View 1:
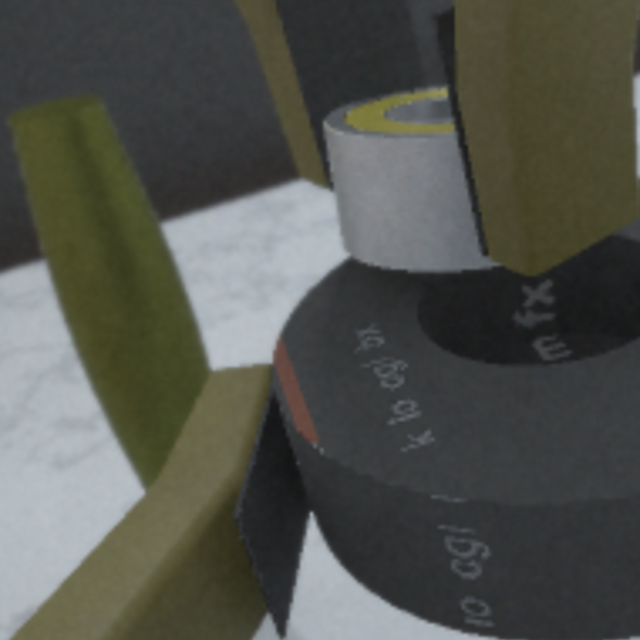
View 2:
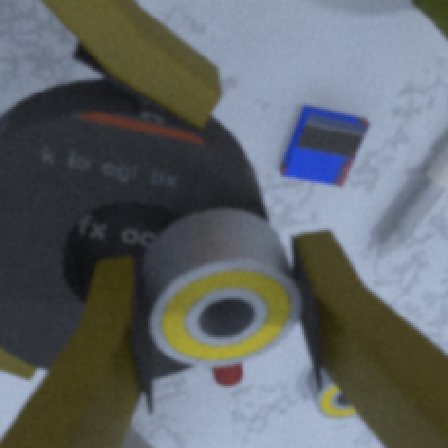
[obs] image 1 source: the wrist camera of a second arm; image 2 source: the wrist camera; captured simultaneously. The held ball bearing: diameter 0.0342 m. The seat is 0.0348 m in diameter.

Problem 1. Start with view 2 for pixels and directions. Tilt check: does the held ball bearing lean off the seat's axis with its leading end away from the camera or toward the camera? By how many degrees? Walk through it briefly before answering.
Leading end at (214, 266)
10 mm back along its center line: (221, 296)
If it were straight, that would be at (217, 292)
The difference has a component of 4.5 px away from the camera
At about 3.48 px/mm, that's 4.5 / 3.48 = 1.3 mm
Its tail end leans asin(1.3 / 10) = 7° that way, so its leading end points toward the camera
Answer: toward, 7°

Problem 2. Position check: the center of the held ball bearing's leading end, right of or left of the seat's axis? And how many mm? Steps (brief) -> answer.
Leading end at (214, 266), seat at (134, 264)
Gap along the axis ≈ 3.0 mm
Pushed straight in, it lands at (213, 259)
Its miss has a component of 79.0 px right
Scale that way ≈ 4.16 px/mm
Offset = 79.0 / 4.16 = 19.0 mm
Answer: right, 19.0 mm

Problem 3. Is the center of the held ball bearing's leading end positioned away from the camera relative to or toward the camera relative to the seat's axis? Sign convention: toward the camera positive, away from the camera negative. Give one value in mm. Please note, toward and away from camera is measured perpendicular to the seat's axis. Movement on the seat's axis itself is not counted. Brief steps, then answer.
View 2: leading end at (214, 266), seat at (134, 264)
View 1: leading end at (466, 230), seat at (550, 293)
Let g be the gap along the axis, d the offset away from view 2's camera, and s the offset to the right in view 2
s ≈ 19.0 mm
In view 2 it looks -0.3 mm out along the axis: 0.58 g + 0.81 d - 0.08 s = -0.3
In view 1 it looks 10.3 mm out along the axis: 0.88 g + 0.25 d + 0.41 s = 10.3
Solving: g = 3.0 mm, d = -0.7 mm
Answer: 0.7
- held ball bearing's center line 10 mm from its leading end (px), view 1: (458, 159)
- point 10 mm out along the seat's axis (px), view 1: (540, 223)
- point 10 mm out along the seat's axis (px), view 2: (133, 290)
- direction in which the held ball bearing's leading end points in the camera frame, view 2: [-0.16, -0.70, 0.69]
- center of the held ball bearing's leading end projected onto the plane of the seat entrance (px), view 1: (470, 249)

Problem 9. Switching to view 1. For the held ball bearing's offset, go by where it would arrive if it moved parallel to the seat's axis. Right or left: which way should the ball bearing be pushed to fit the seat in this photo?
It should be pushed to the right.

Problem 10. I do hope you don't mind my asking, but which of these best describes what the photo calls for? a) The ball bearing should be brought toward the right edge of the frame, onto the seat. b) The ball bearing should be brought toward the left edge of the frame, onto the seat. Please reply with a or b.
a

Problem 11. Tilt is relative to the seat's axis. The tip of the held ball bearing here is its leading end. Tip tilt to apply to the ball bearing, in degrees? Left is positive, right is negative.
-4°

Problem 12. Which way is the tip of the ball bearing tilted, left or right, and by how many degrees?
Left, 4 degrees
